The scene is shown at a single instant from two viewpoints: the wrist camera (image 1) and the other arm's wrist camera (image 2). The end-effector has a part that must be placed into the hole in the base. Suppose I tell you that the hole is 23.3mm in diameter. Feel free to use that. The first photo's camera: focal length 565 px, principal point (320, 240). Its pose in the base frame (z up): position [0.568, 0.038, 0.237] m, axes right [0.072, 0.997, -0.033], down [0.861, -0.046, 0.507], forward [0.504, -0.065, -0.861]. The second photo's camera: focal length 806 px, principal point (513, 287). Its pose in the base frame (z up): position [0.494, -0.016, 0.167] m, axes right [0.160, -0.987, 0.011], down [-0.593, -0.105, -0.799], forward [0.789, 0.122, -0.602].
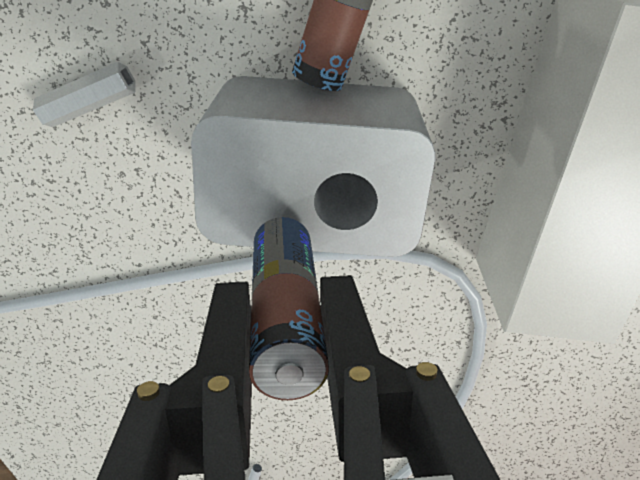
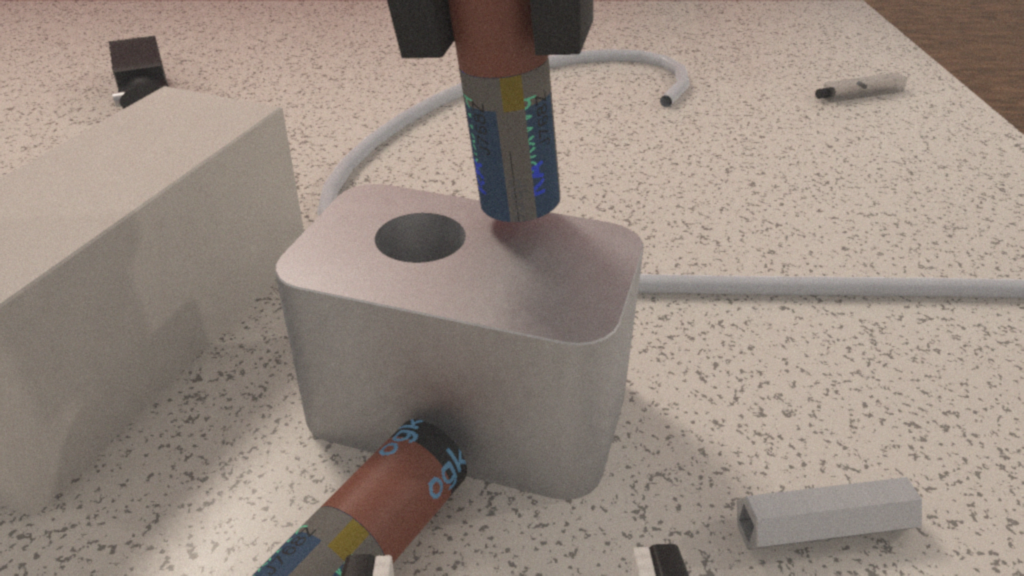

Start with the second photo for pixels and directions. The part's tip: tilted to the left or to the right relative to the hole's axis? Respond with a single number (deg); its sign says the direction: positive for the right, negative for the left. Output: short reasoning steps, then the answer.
Tip at (520, 201)
50 mm back along its center line: (497, 9)
If it were straight, that would be at (524, 7)
The difference has a component of 27.0 px to the left
At about 4.48 px/mm, that's 27.0 / 4.48 = 6.0 mm
Its back end leans asin(6.0 / 50) = 7° that way, so its tip points to the right
Answer: 7

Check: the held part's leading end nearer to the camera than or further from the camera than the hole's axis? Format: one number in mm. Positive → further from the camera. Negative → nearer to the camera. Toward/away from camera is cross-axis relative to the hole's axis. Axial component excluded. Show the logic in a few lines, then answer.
The second photo: tip at (520, 201), hole at (420, 236)
The first photo: tip at (282, 242), hole at (345, 202)
Let g be the gap along the axis, d the offset away from the second photo's camera, and s the offset to the right in the second photo
s ≈ 26.1 mm
In the second photo it looks 7.6 mm out along the axis: 0.84 g + 0.55 d - 0.04 s = 7.6
In the first photo it looks 14.2 mm out along the axis: 0.45 g + 0.87 d + 0.22 s = 14.2
Solving: g = 5.9 mm, d = 6.7 mm
Answer: 6.7

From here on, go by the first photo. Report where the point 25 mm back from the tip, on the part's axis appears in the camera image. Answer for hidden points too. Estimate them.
(284, 278)

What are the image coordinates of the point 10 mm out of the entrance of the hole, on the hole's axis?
(346, 215)

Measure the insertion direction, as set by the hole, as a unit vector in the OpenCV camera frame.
[0.03, -0.51, 0.86]

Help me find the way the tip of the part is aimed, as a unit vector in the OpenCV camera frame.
[-0.08, -0.48, 0.87]

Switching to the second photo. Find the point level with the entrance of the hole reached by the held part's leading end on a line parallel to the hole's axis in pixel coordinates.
(520, 220)

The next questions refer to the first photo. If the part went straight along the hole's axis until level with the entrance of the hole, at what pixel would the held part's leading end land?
(283, 234)
